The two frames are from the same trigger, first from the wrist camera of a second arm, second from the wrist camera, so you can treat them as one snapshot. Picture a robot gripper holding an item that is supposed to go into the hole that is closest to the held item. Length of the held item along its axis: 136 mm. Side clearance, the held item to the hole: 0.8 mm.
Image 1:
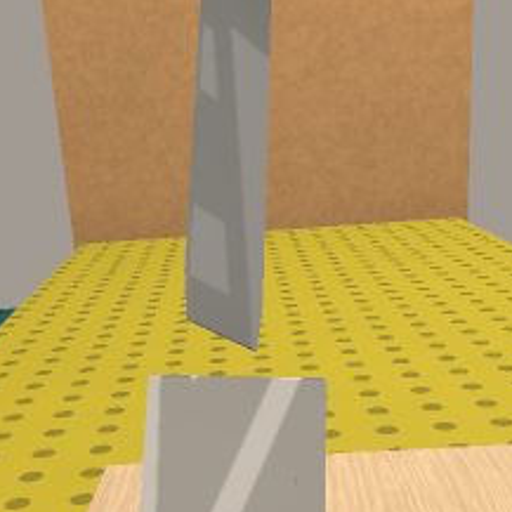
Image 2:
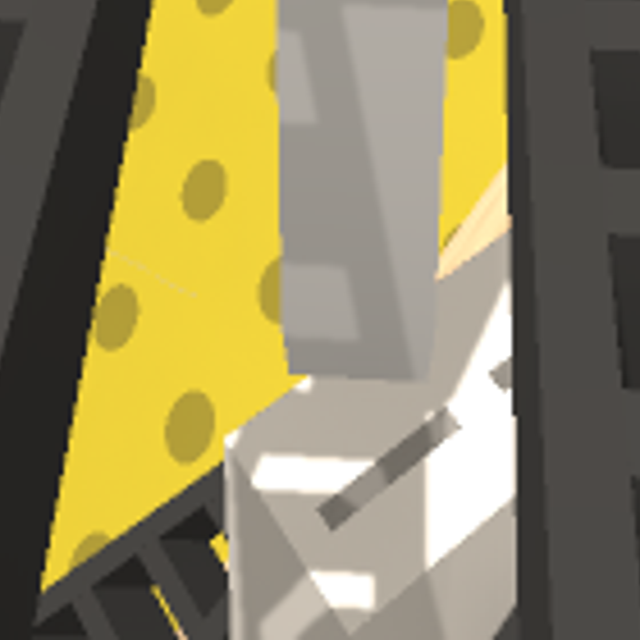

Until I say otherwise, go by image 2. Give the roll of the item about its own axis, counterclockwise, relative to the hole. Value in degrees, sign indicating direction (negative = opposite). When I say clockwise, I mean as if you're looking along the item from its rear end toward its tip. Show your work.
Across its tip, its midline runs from [289, 372] to [426, 380]
Matched to the hole, that would run from [301, 418] to [411, 335]
So it's rolled about 40° clockwise
So: -40
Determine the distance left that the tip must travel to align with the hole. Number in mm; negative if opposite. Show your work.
Tip at [358, 376], hole at [390, 467]
Gap along the axis ≈ 11.0 mm
Pushed straight in, it lands at [357, 438]
Its miss has a component of 34.0 px left
Scale that way ≈ 8.94 px/mm
Offset = 34.0 / 8.94 = 3.8 mm
So: -3.8
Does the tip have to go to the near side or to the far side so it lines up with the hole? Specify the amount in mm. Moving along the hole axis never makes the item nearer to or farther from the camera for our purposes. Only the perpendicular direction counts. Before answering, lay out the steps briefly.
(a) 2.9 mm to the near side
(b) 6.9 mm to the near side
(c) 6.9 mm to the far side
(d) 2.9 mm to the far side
Image 2: tip at [358, 376], hole at [390, 467]
Image 1: tip at [223, 335], hole at [251, 407]
Let g be the gap along the axis, d the offset away from image 2's camera, and s the offset to the right in image 2
s ≈ -3.8 mm
In image 2 it looks 8.0 mm out along the axis: 0.51 g + 0.86 d + 0.01 s = 8.0
In image 1 it looks 10.7 mm out along the axis: 0.95 g - 0.2 d - 0.24 s = 10.7
Solving: g = 10.9 mm, d = 2.9 mm
So: a
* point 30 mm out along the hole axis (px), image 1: [257, 229]
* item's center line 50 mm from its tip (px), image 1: [234, 64]
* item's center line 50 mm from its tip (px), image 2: [361, 46]
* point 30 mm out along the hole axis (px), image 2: [395, 286]
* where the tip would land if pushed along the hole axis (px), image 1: [220, 404]
